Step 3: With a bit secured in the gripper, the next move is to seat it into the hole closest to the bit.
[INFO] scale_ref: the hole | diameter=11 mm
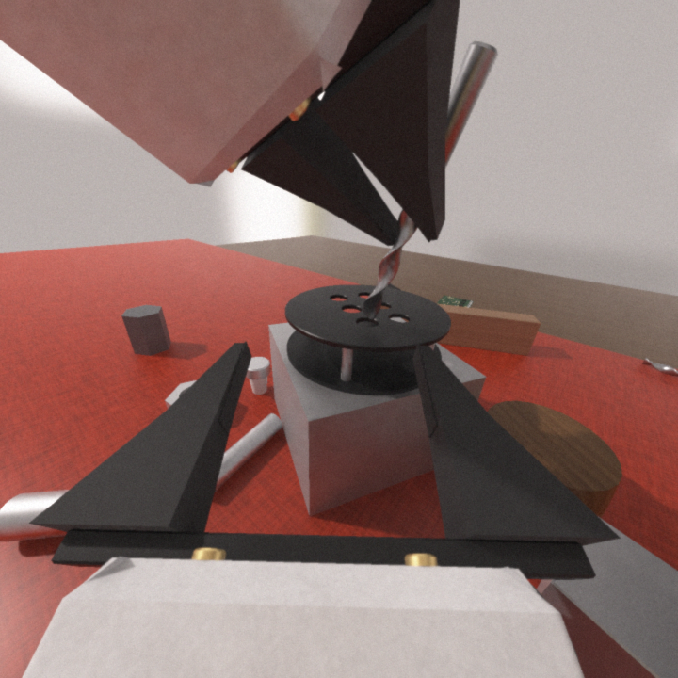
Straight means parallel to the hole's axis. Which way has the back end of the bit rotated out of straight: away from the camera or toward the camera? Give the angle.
Toward the camera, 13°
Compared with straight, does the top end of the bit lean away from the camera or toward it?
toward
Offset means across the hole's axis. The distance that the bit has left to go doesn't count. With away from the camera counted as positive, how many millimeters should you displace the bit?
2.2 mm
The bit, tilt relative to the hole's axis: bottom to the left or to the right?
Left
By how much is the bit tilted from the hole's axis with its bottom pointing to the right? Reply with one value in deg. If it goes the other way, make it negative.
-15
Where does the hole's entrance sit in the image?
[367, 321]
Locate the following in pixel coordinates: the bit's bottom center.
[368, 314]
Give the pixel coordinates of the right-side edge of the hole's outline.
[378, 322]
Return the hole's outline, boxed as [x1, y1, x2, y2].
[356, 317, 378, 326]
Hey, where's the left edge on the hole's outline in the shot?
[356, 320]
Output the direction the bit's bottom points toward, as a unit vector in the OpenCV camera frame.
[-0.26, 0.71, 0.66]
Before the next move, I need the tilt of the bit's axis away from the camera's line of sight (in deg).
56
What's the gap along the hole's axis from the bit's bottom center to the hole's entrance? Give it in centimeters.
0.50 cm
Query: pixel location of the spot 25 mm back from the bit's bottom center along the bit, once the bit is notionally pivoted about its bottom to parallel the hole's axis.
[373, 261]
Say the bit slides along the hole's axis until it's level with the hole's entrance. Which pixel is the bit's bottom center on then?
[367, 323]
